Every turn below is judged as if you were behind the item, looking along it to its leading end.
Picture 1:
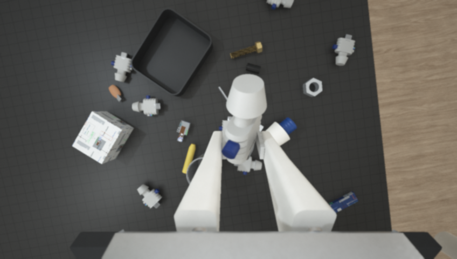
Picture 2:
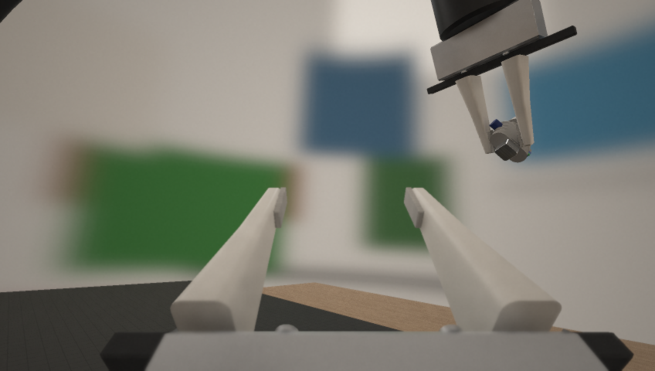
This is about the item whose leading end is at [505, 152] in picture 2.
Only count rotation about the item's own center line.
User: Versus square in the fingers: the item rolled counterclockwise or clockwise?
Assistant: clockwise
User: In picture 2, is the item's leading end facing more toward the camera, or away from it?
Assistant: toward
